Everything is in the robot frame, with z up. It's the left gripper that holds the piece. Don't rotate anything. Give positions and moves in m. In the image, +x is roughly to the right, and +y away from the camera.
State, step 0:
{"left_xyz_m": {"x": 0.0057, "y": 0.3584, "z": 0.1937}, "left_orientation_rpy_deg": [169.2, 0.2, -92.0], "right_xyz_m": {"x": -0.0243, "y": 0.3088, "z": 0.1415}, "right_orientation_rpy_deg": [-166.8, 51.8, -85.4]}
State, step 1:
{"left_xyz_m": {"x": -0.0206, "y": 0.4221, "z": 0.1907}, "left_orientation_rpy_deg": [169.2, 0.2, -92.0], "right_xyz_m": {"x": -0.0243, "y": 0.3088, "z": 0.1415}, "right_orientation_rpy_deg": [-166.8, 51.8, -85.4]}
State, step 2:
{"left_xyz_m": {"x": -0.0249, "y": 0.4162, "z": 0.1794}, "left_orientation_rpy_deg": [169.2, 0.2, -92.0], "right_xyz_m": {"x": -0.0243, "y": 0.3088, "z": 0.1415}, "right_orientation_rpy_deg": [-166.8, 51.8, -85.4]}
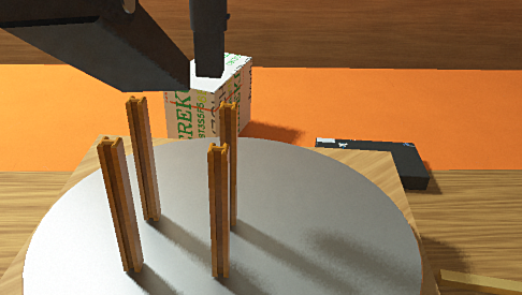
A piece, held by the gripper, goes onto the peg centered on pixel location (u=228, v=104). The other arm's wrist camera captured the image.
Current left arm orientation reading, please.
[169.2, 0.2, -92.0]

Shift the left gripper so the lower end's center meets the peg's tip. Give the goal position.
{"x": -0.0132, "y": 0.3862, "z": 0.1788}

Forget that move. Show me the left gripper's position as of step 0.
{"x": 0.0057, "y": 0.3584, "z": 0.1937}

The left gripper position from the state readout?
{"x": -0.0249, "y": 0.4162, "z": 0.1794}

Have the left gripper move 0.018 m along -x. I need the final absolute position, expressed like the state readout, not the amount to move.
{"x": -0.0429, "y": 0.4162, "z": 0.1794}
